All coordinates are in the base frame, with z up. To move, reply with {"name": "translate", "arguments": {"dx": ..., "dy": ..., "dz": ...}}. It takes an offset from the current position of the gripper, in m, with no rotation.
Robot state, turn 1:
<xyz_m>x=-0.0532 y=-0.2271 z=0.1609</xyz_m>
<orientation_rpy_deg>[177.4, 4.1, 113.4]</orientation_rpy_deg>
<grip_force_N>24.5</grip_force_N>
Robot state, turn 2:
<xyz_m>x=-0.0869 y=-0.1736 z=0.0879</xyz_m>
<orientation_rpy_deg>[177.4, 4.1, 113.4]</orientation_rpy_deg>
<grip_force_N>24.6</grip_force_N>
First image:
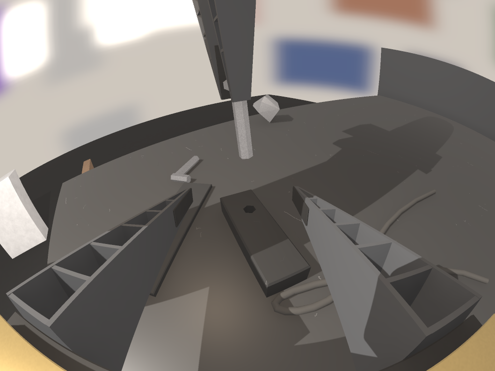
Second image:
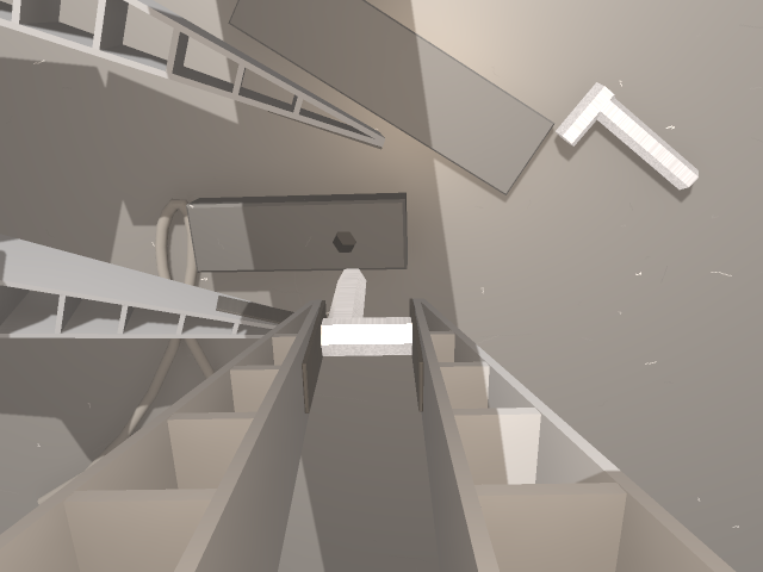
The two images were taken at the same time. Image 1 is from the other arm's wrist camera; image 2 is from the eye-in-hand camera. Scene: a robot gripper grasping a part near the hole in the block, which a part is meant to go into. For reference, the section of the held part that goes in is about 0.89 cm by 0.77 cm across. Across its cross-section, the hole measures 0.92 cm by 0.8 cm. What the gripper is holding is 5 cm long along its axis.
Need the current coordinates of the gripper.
x=-0.0869 y=-0.1736 z=0.0879

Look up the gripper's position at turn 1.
x=-0.0532 y=-0.2271 z=0.1609
